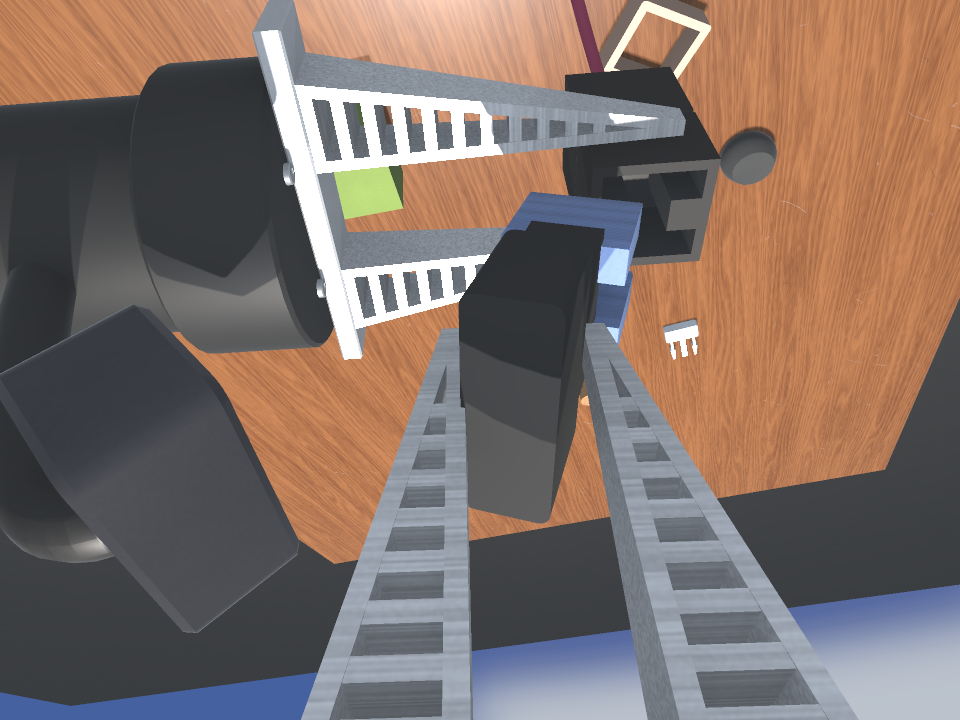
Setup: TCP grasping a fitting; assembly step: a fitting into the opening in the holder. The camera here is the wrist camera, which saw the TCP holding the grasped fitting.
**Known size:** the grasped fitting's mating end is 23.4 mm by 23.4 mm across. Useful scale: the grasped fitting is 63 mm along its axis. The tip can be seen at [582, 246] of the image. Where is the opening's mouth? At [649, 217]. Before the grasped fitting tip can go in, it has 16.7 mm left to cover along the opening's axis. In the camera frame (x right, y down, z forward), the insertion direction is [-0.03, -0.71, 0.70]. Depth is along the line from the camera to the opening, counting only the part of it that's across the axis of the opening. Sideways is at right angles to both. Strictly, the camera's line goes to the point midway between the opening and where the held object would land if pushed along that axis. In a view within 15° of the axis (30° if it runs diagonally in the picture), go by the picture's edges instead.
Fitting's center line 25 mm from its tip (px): [559, 299]
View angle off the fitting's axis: 25.3 degrees
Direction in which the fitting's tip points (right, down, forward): [0.30, -0.53, 0.79]
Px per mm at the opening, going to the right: 4.4
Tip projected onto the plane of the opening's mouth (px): [571, 204]
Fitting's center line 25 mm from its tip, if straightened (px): [600, 324]

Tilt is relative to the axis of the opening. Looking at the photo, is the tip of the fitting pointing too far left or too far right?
It's pointing too far right.

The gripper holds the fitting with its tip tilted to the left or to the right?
The tip is tilted to the right.

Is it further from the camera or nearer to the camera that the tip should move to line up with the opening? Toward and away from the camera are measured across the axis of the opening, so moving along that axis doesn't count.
Further

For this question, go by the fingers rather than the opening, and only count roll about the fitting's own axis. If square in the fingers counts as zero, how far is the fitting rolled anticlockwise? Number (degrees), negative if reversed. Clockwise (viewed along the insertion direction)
-1.5

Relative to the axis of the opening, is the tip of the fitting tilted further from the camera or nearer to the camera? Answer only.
Further

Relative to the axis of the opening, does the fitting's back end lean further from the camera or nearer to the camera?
Nearer
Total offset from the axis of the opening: 19.5 mm
